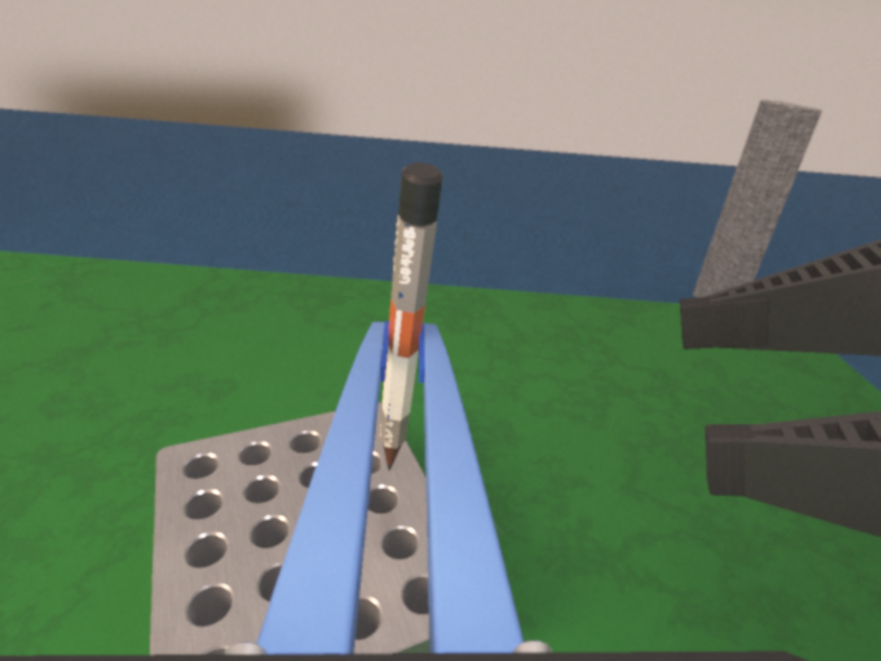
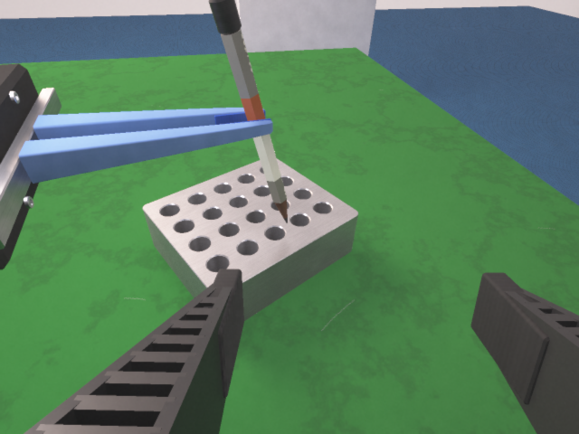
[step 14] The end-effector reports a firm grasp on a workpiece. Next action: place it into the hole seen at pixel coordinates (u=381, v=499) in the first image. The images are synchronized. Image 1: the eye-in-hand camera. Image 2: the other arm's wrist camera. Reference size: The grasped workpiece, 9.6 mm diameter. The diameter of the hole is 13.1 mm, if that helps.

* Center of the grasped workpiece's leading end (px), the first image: (389, 469)
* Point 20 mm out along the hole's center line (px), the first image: (382, 461)
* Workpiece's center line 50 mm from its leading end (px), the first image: (398, 389)
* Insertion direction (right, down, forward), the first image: [-0.07, 0.86, 0.50]
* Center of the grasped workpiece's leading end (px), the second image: (286, 222)
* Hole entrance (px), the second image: (275, 232)
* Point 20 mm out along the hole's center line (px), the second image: (275, 208)
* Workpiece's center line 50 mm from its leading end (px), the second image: (268, 160)
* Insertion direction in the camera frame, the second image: [-0.02, 0.77, 0.64]
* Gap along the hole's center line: 8.9 mm
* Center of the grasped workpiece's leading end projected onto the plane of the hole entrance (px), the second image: (286, 233)
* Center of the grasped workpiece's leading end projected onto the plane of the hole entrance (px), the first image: (388, 485)
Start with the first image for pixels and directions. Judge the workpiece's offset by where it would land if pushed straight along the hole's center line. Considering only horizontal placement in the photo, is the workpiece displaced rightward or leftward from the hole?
It's displaced rightward.
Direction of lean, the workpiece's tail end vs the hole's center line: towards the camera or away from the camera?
Towards
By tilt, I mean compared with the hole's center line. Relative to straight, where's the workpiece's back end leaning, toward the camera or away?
It's leaning toward the camera.
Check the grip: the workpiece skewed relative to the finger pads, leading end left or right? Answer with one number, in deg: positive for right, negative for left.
-3
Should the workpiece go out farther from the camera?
No
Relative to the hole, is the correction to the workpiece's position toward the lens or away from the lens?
Toward the lens
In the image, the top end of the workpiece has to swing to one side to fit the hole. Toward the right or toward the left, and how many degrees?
Toward the left, 3°
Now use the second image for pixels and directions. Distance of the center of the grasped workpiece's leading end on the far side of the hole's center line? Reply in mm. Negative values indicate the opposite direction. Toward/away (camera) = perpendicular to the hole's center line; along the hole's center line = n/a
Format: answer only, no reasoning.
-0.3
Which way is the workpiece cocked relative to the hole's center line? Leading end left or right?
Right
